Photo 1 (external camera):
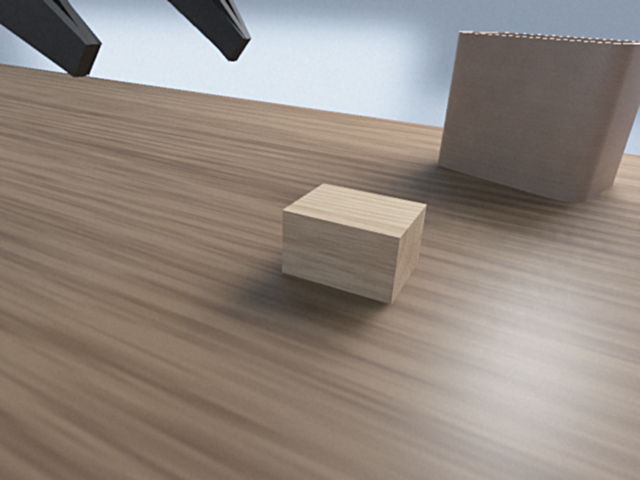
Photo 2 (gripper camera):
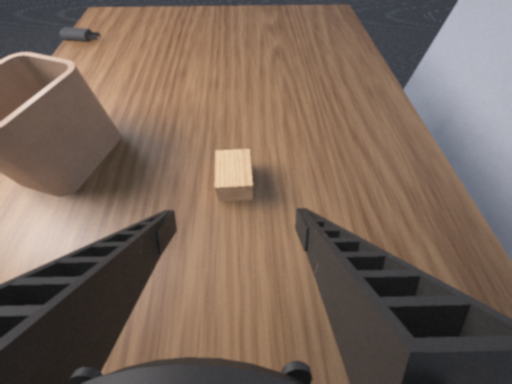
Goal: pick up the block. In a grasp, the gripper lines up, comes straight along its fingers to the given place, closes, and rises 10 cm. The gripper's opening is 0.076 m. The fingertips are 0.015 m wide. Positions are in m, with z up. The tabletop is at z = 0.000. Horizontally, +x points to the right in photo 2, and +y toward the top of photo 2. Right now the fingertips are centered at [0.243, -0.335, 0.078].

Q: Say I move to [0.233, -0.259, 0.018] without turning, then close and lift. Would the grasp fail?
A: No.
